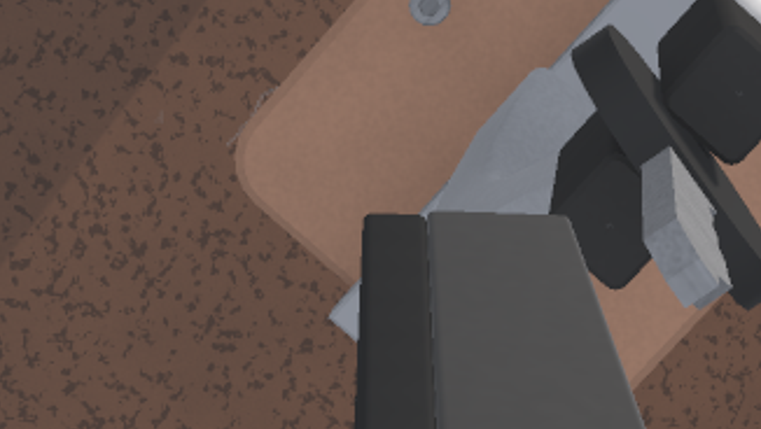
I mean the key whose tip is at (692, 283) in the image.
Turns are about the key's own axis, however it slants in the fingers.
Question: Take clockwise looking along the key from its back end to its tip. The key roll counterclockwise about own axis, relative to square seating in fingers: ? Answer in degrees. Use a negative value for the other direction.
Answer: 13

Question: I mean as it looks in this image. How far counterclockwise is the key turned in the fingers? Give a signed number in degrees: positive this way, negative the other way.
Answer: -13

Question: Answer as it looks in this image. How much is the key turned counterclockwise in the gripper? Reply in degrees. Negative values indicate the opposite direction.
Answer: -13

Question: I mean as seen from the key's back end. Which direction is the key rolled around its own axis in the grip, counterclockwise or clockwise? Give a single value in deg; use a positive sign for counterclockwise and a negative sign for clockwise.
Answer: 13
